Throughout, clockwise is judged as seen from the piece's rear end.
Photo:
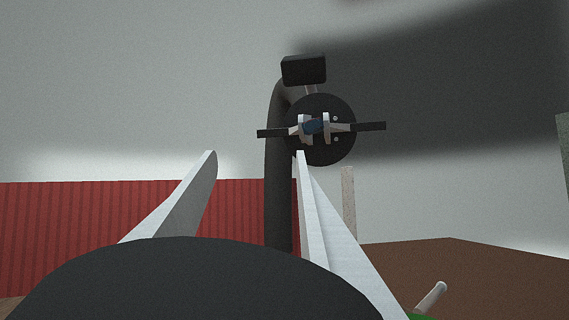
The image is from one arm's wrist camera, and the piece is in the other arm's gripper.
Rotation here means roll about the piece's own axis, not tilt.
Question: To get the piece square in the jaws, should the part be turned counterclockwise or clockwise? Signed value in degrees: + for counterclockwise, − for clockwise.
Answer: 16
